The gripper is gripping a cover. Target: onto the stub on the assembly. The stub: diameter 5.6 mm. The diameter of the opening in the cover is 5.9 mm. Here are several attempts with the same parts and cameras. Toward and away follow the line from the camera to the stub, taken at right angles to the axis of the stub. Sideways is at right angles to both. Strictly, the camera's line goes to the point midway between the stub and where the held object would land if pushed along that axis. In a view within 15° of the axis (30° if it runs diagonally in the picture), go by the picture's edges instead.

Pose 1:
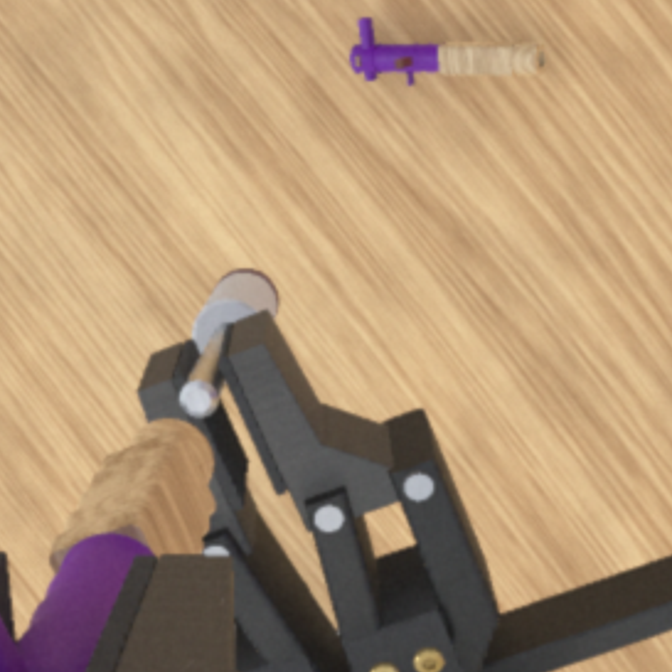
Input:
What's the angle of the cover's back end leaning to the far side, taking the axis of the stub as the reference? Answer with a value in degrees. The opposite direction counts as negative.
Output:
0
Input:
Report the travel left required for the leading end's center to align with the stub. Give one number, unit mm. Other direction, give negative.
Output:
0.0
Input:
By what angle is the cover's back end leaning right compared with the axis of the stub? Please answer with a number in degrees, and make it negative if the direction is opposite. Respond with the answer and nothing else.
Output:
0
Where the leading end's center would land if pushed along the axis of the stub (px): (198, 400)
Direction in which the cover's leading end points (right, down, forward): [0.03, -0.37, 0.93]

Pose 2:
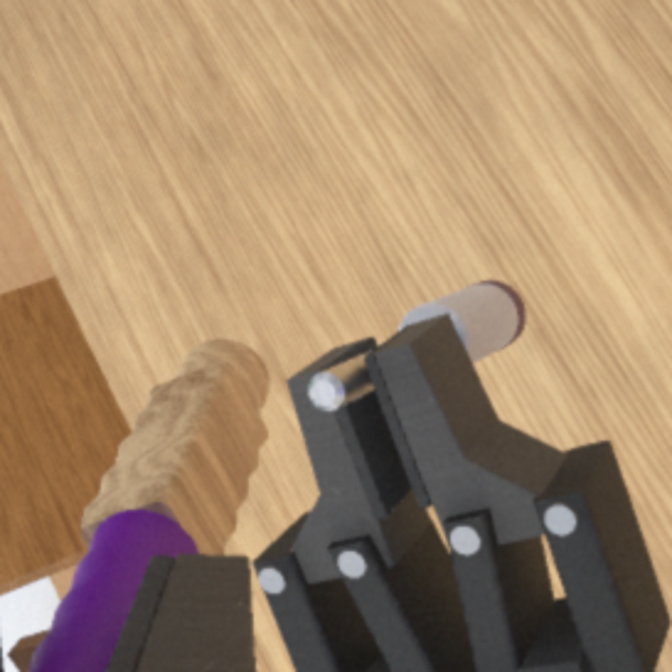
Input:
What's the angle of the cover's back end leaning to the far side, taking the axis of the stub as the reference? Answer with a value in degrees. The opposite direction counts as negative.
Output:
-10
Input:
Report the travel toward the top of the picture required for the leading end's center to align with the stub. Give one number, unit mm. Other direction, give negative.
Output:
-6.7
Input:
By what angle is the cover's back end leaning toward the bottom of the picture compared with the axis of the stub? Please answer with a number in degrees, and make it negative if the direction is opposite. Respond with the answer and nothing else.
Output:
21
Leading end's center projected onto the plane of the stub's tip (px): (320, 341)
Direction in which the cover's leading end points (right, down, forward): [0.13, -0.56, 0.82]

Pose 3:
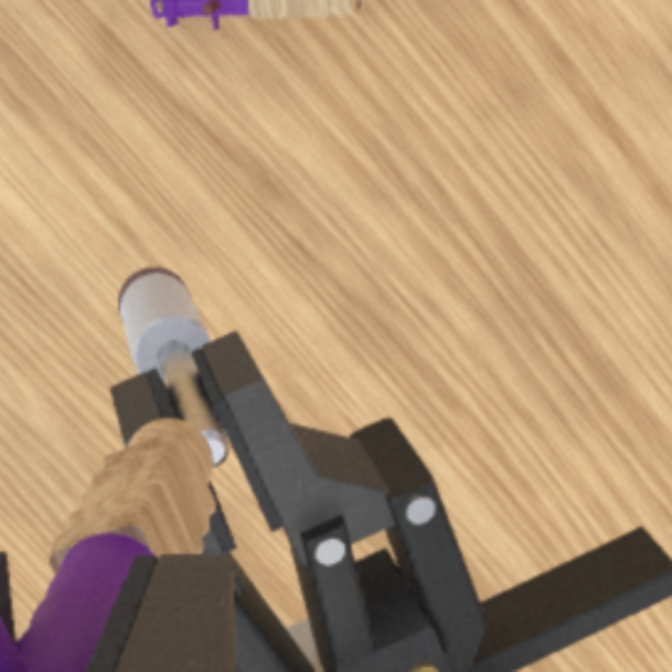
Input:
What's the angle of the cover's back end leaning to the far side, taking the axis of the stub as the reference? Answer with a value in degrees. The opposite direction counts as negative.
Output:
-9
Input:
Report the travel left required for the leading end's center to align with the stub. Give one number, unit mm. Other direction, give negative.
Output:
-5.2
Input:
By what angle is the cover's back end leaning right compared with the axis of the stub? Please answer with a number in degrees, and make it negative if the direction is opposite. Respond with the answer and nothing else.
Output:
-13
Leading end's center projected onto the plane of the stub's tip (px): (162, 433)
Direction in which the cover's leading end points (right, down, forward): [0.03, -0.37, 0.93]

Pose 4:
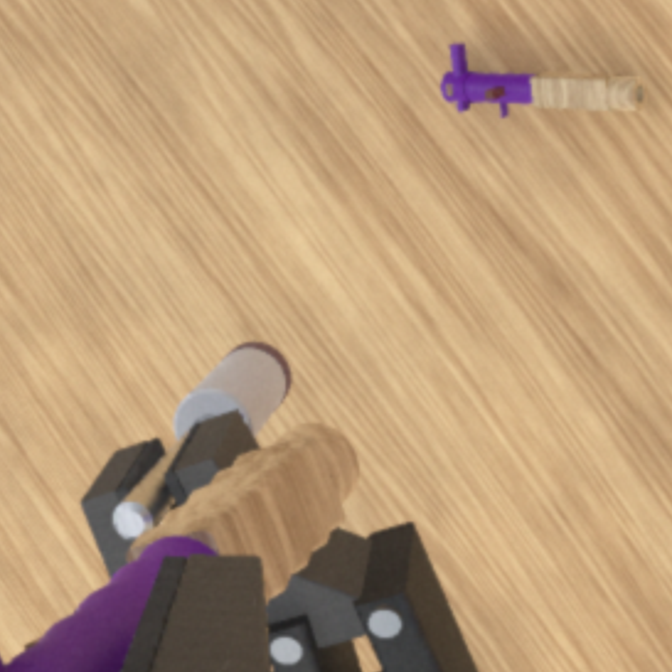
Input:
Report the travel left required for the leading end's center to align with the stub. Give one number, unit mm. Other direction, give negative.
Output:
25.5
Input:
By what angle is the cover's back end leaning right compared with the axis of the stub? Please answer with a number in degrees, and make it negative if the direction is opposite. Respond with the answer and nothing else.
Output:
-10
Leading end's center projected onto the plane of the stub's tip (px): (322, 455)
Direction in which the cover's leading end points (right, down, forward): [0.33, -0.36, 0.87]

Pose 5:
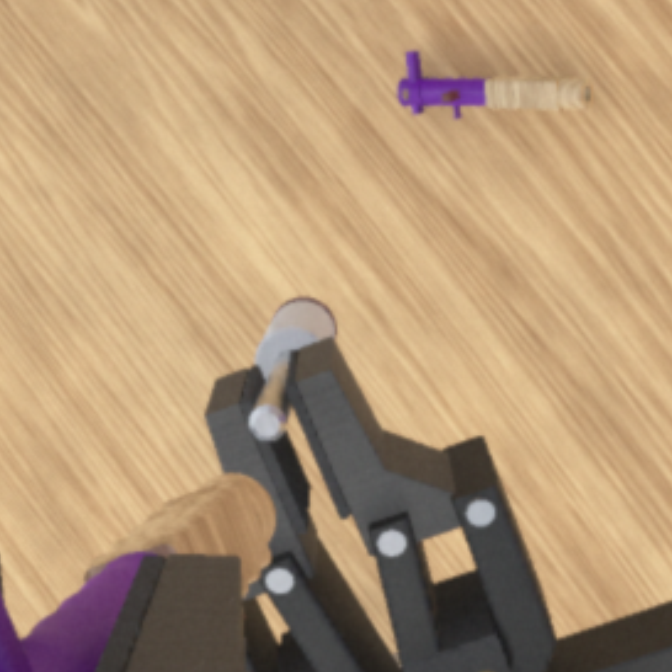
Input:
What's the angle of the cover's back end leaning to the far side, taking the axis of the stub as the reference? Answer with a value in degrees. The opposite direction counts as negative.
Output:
-4
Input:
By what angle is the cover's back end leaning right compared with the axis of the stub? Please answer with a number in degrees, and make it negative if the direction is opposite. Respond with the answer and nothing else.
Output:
-8
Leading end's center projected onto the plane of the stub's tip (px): (259, 447)
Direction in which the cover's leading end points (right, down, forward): [0.16, -0.24, 0.96]

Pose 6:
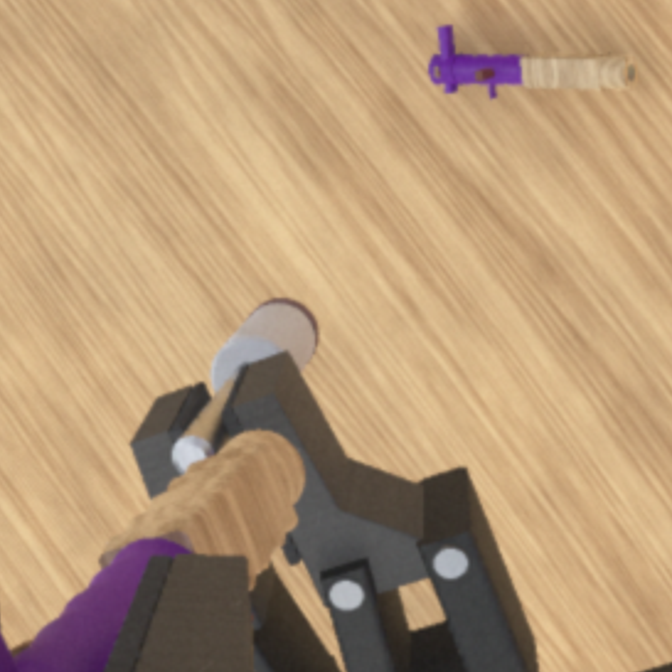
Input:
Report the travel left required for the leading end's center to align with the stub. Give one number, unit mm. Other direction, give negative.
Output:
8.3
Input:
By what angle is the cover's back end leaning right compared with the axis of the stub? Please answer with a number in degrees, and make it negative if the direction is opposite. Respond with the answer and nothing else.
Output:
-5
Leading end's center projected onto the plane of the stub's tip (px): (265, 466)
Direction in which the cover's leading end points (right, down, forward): [0.21, -0.34, 0.91]

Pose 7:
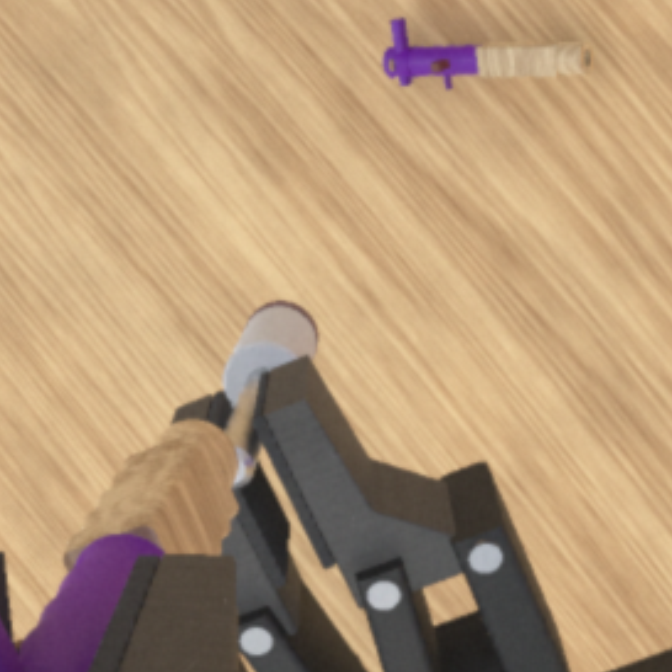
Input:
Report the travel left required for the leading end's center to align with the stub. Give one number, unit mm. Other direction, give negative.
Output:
-4.5
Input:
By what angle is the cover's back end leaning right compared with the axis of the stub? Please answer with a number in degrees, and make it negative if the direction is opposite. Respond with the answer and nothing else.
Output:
-1
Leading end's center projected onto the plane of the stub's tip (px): (197, 456)
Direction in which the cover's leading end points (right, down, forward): [0.08, -0.37, 0.93]

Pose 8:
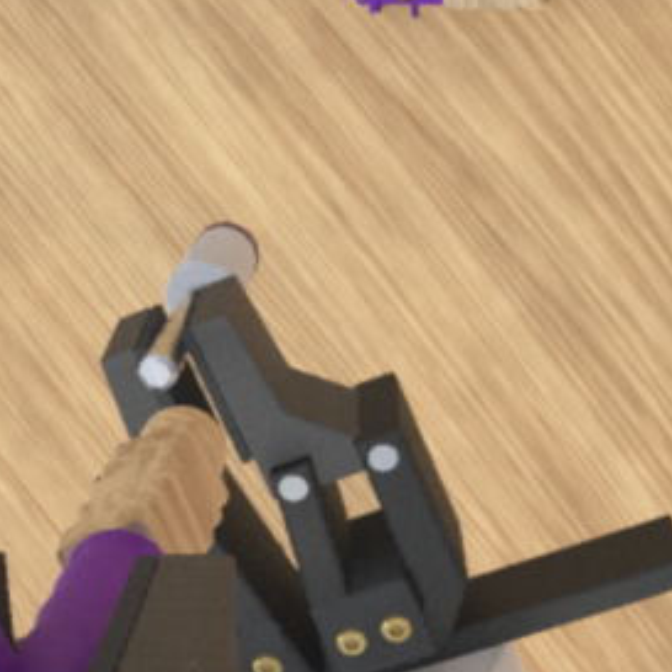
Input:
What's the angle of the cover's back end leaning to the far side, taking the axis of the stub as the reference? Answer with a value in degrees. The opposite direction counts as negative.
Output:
-2
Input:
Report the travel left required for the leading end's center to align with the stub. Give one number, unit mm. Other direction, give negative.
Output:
7.5
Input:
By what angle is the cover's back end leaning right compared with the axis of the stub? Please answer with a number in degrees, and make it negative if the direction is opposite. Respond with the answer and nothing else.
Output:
-1
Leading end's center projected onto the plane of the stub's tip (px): (213, 377)
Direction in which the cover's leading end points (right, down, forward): [0.06, -0.40, 0.91]
